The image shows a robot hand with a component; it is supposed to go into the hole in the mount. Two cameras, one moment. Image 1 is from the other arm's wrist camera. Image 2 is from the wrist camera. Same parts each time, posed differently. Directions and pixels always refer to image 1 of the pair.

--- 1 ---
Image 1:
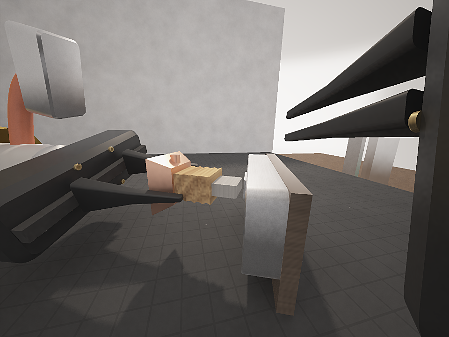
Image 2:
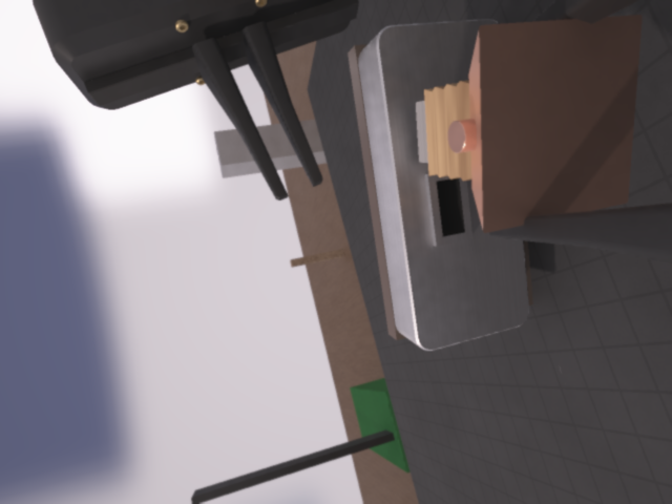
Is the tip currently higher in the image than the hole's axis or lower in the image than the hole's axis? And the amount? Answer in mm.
lower, 3 mm

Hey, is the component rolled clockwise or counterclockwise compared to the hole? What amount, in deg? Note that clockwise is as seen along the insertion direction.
0°

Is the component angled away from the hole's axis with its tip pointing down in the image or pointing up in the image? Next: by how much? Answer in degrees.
down, 2°

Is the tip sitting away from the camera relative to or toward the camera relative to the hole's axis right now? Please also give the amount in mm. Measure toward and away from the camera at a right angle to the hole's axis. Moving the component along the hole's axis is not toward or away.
toward, 29 mm

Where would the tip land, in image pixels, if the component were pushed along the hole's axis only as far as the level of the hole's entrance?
[243, 187]

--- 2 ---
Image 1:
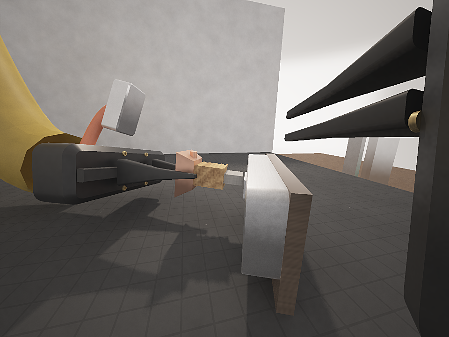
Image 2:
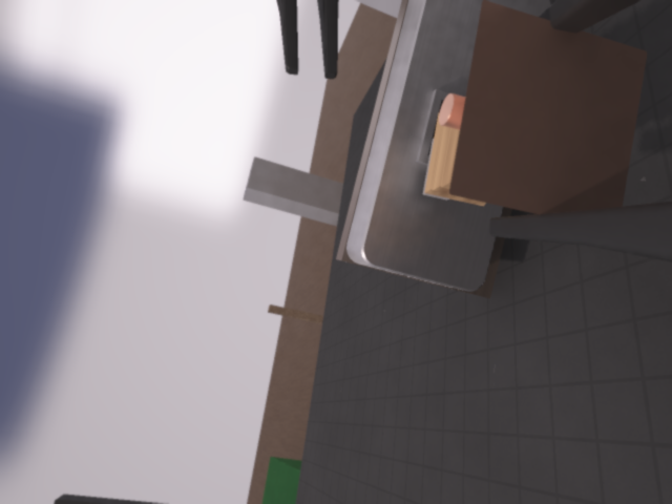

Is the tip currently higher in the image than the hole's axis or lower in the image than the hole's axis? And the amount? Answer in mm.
higher, 5 mm

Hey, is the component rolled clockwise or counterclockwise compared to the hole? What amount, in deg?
counterclockwise, 4°

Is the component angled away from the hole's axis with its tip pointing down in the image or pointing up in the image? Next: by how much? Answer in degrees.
down, 4°

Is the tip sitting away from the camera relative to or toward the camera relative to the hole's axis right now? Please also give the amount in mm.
away, 14 mm

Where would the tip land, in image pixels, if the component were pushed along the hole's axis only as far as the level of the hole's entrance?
[244, 178]

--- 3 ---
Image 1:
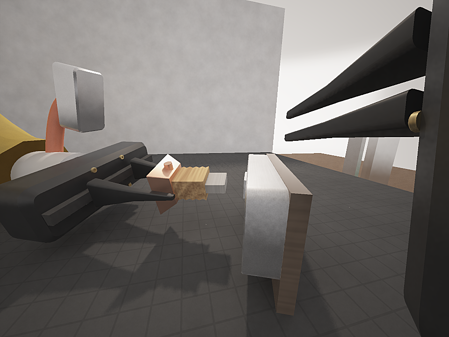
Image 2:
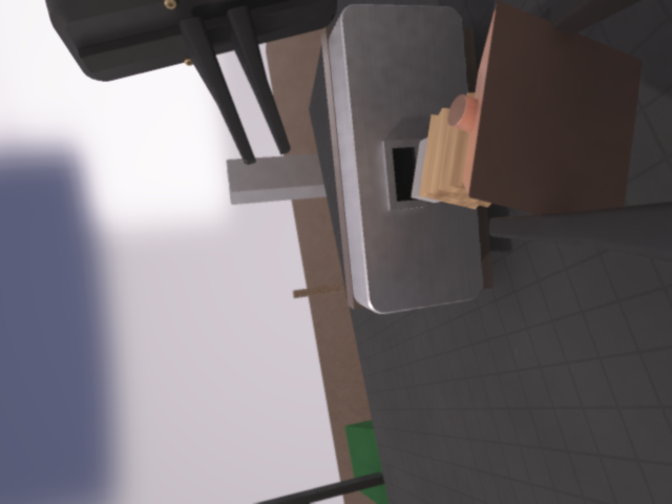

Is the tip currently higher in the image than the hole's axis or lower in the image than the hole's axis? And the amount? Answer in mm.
0 mm

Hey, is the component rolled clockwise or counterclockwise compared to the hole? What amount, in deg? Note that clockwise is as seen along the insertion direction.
clockwise, 16°

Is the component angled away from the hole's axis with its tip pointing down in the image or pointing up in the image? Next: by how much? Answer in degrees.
up, 4°

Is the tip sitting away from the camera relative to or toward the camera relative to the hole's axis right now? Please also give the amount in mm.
away, 2 mm

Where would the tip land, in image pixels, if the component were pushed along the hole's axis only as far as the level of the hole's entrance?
[244, 183]

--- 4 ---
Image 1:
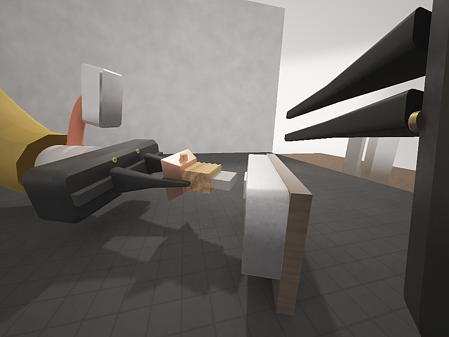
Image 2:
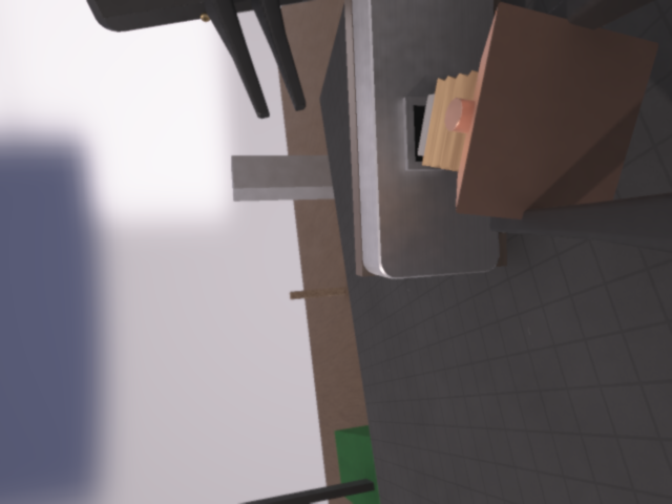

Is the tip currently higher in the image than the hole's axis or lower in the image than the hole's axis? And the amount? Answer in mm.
higher, 2 mm

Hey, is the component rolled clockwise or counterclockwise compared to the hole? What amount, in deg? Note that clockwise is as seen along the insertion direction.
clockwise, 7°

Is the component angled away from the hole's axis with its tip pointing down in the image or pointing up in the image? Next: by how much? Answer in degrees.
down, 4°

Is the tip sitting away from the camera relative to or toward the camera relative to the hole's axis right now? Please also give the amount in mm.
toward, 1 mm

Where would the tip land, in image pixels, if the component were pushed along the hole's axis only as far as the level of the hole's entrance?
[244, 182]
